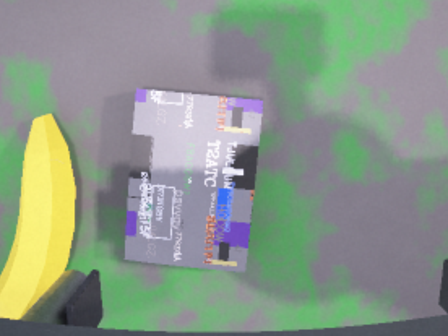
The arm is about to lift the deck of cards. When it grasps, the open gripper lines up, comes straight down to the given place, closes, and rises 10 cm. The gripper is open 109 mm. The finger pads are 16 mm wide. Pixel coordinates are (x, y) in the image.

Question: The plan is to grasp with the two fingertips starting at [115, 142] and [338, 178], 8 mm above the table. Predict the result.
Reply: It's held firmly, and lifts cleanly.
